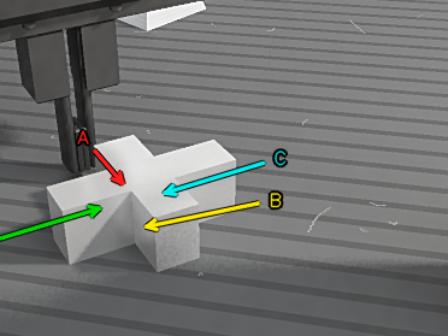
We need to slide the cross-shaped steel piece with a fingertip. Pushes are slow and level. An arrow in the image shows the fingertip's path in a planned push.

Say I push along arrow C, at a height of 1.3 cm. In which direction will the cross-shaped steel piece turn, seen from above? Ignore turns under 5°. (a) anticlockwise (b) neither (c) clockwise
b
